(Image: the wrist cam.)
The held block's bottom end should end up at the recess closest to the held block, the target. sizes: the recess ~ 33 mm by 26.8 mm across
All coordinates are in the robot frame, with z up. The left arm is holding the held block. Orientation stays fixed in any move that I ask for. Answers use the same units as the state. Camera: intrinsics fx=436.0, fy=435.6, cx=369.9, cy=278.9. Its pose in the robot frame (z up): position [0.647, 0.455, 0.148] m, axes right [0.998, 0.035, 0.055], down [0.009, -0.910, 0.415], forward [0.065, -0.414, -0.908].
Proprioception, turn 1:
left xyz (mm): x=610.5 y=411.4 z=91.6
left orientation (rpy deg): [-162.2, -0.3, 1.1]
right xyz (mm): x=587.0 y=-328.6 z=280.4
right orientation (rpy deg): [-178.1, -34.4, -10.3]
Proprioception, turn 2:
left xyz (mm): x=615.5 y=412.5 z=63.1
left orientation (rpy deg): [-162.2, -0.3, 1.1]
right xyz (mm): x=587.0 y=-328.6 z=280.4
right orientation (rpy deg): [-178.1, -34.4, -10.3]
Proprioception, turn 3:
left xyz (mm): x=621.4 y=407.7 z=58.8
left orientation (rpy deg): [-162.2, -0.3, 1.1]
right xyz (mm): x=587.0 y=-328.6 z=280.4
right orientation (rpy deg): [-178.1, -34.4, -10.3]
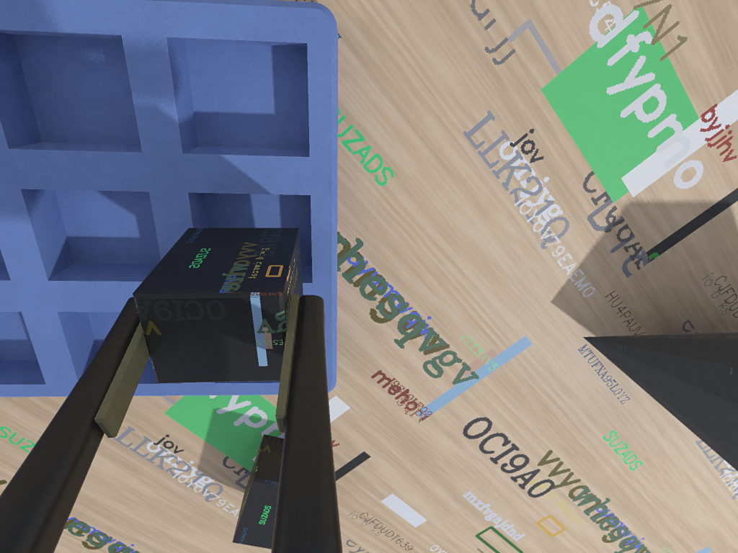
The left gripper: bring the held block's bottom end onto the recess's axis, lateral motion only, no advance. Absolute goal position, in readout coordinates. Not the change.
x=621.6 y=412.5 z=58.8

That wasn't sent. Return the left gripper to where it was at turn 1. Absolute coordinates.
x=610.5 y=411.4 z=91.6

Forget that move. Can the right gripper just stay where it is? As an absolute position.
x=587.0 y=-328.6 z=280.4
